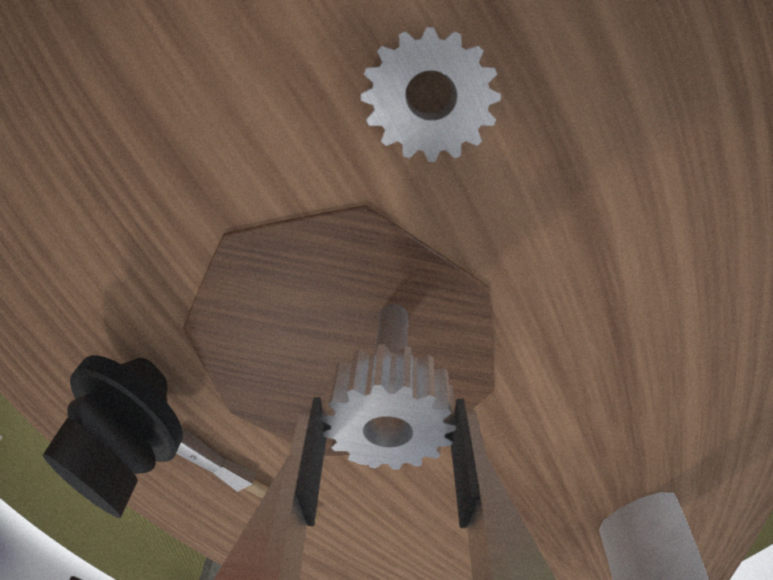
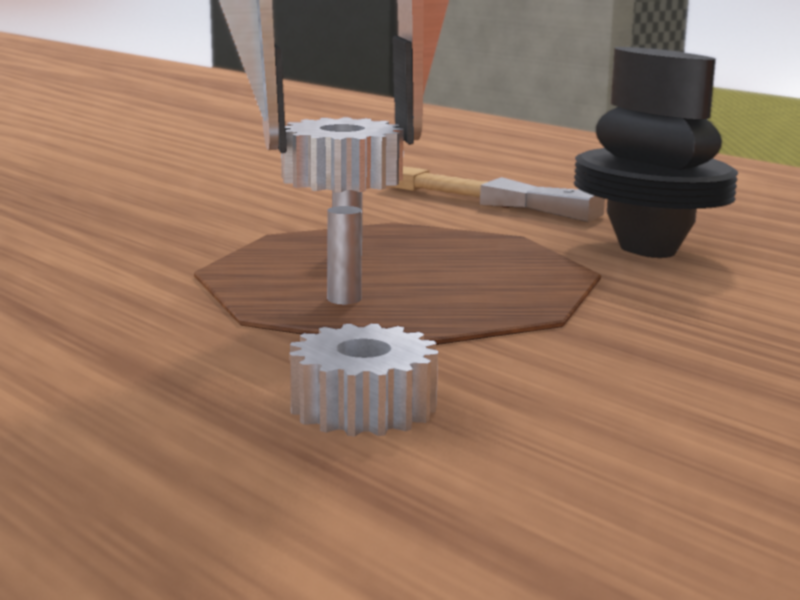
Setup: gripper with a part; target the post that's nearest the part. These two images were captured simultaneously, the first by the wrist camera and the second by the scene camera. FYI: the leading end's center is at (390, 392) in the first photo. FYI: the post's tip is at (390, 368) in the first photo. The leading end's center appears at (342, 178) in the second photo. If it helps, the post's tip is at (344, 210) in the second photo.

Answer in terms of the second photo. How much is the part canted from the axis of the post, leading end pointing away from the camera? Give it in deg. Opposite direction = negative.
0
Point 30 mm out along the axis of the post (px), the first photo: (384, 452)
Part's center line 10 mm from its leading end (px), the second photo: (342, 143)
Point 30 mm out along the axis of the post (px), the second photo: (344, 104)
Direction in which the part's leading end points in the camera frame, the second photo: [-0.02, 0.95, 0.31]
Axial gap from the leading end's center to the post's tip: 8.9 mm
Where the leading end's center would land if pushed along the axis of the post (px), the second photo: (342, 209)
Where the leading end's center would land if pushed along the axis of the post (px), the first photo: (391, 370)
